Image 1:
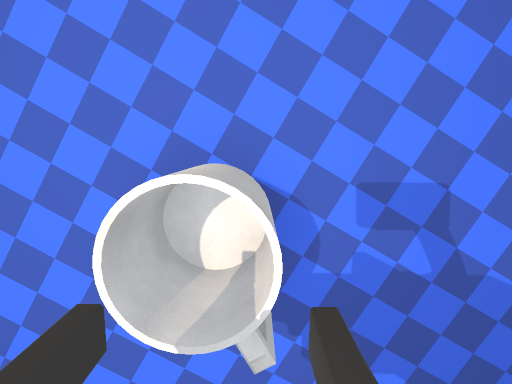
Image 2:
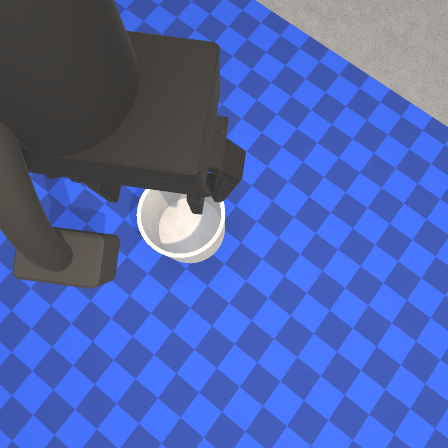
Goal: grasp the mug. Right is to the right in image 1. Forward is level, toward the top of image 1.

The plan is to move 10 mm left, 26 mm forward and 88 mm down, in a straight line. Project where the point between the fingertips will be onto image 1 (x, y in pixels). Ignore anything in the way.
[214, 190]

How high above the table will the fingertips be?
31 mm

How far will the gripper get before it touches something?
About 42 mm
